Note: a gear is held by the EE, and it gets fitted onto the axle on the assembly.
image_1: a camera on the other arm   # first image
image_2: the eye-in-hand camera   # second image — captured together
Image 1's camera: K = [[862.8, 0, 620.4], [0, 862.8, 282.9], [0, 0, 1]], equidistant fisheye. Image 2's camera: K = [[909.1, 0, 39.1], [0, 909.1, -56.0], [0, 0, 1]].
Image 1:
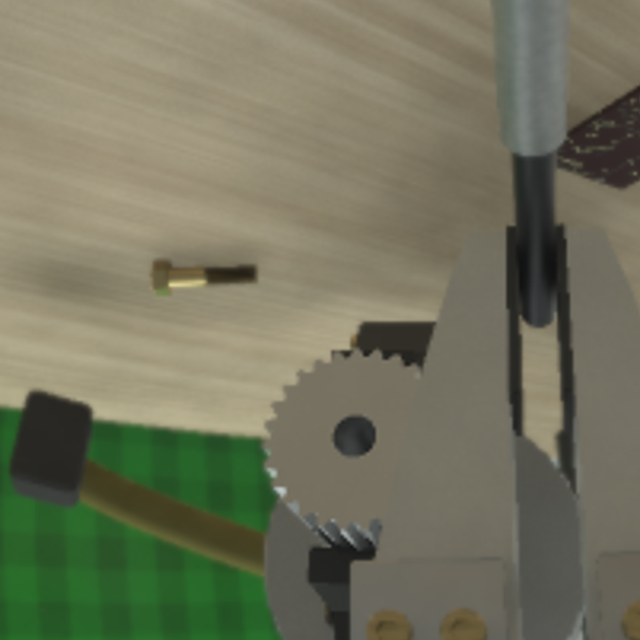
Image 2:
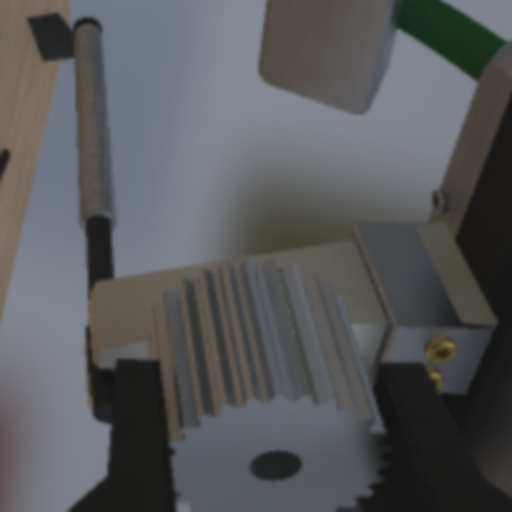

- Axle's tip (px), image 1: (538, 312)
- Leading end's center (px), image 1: (354, 436)
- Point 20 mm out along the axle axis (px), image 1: (540, 367)
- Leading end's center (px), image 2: (246, 327)
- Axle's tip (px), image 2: (108, 414)
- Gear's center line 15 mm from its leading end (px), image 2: (265, 420)
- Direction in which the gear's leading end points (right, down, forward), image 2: [0.01, -0.50, 0.87]
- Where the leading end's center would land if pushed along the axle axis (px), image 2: (241, 304)
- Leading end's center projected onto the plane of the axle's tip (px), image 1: (348, 426)

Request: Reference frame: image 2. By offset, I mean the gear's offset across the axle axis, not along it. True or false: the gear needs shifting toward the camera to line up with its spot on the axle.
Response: False

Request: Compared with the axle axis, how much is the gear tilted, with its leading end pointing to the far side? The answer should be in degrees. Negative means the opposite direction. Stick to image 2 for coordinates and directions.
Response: 0

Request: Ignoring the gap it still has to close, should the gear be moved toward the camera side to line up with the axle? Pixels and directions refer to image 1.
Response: No

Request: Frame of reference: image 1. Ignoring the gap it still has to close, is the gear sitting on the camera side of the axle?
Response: Yes
